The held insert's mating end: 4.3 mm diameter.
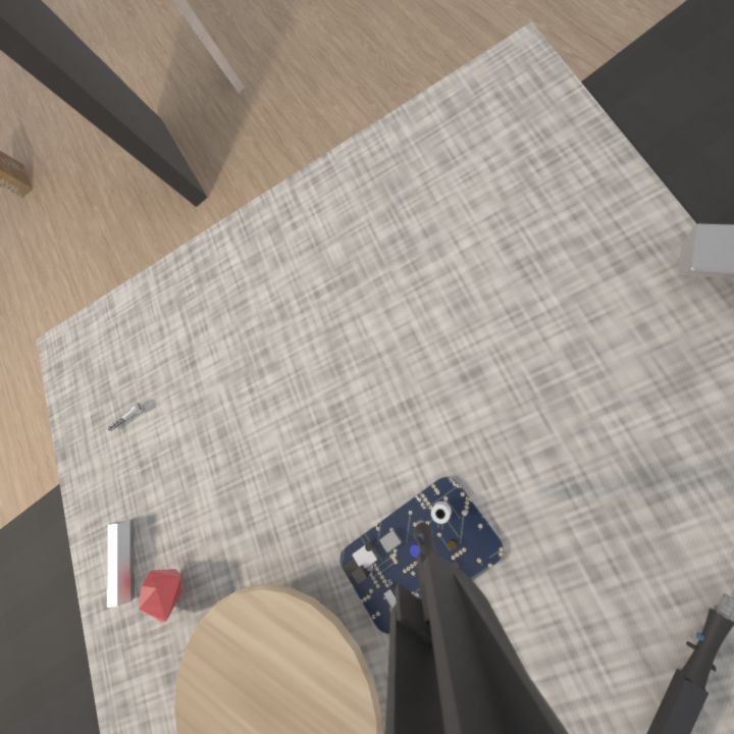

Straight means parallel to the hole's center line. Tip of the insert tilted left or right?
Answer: Left
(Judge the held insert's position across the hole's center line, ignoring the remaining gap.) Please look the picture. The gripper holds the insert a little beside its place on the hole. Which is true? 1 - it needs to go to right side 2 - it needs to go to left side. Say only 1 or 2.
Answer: 1
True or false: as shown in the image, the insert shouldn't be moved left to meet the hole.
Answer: True
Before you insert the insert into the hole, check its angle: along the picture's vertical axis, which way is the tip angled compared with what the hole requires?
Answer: Up
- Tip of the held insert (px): [421, 524]
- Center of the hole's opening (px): [440, 513]
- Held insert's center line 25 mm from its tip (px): [427, 551]
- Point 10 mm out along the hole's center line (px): [438, 518]
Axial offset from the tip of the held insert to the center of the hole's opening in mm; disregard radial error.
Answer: Can't tell exactly from nearly end-on: roughly 16 to 37 mm. A side view would help.
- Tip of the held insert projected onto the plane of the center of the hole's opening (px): [427, 515]
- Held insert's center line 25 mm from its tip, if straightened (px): [410, 539]
